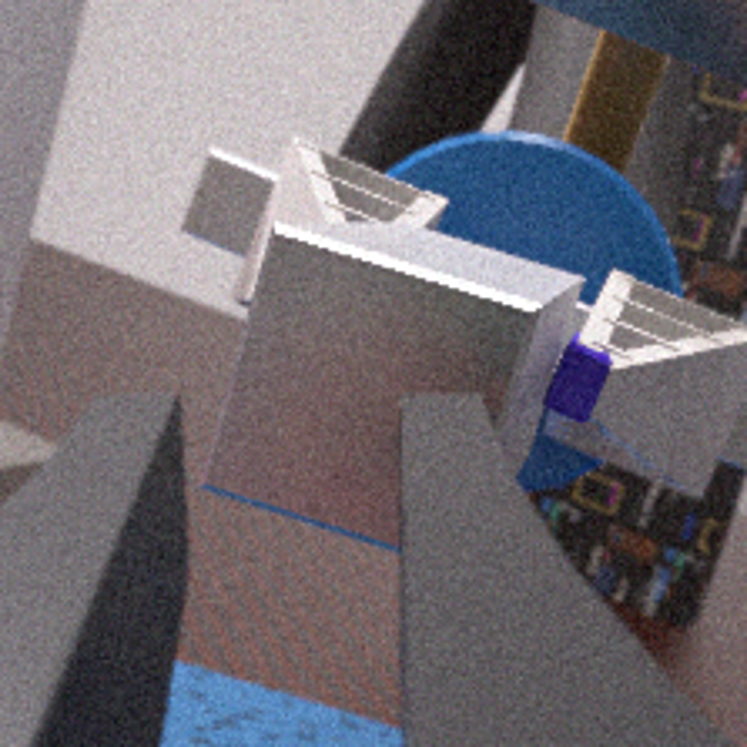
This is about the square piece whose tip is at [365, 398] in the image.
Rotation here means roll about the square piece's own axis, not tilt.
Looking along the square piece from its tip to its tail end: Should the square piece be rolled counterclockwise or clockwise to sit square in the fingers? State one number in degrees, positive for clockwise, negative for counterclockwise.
+6
